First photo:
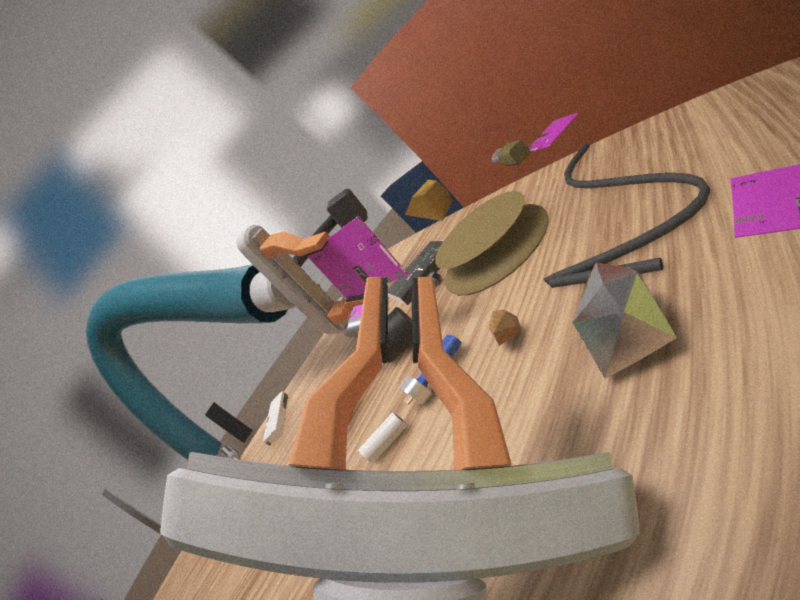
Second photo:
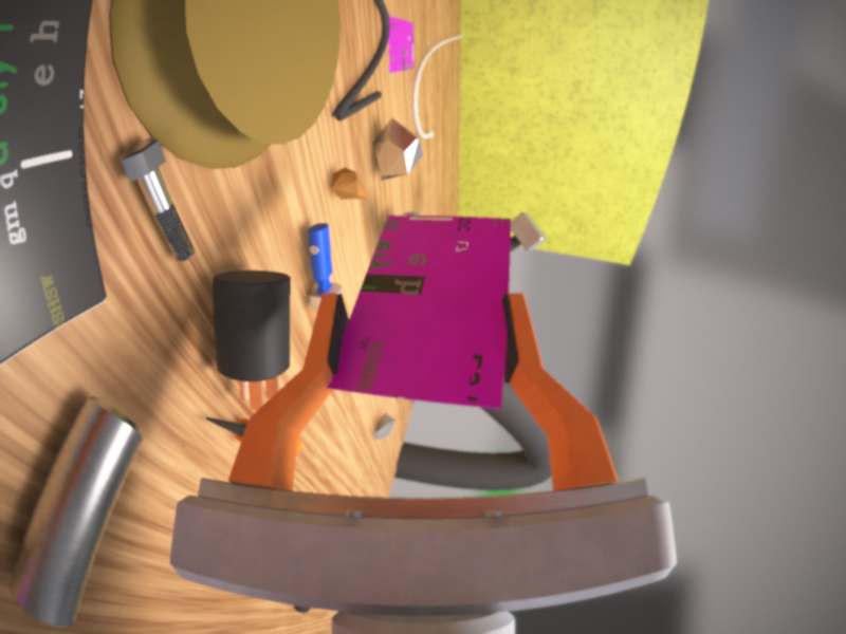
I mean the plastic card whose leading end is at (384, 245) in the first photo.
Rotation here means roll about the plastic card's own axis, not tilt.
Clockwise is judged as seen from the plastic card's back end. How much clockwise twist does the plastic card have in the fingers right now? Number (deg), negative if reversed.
-6.8
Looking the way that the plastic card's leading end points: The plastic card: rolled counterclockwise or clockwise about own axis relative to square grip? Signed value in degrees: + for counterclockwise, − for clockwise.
6.8
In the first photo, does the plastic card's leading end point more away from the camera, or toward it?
Toward
